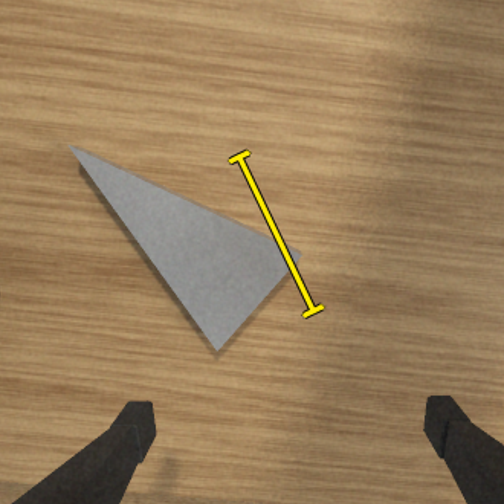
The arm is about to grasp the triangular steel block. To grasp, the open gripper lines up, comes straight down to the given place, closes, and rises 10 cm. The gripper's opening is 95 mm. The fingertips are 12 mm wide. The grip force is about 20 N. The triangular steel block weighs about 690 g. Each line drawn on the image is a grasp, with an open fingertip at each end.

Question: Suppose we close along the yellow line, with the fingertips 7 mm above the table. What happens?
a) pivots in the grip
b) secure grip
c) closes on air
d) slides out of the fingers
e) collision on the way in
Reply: d
